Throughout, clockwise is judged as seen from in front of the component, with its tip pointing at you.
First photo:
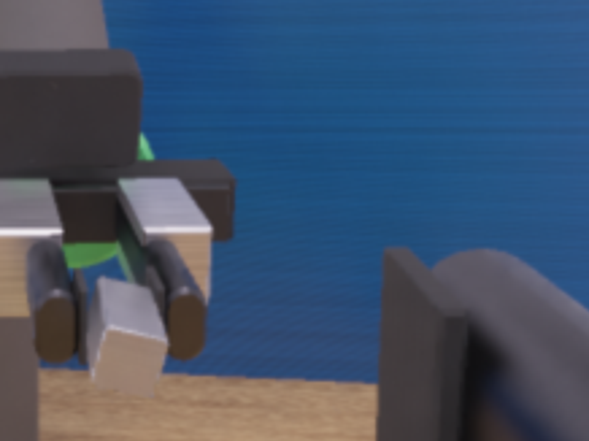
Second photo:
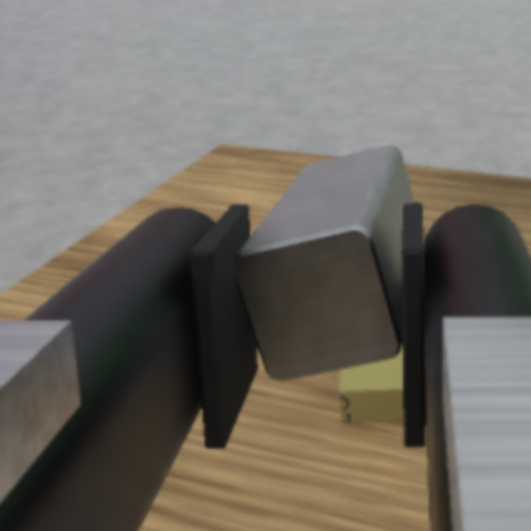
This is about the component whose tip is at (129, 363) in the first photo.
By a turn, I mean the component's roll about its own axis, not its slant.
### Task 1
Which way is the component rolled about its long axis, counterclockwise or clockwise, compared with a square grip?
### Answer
Clockwise

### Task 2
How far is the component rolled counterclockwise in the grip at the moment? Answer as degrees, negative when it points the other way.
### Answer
-14

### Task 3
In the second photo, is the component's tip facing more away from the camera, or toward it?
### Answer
Away
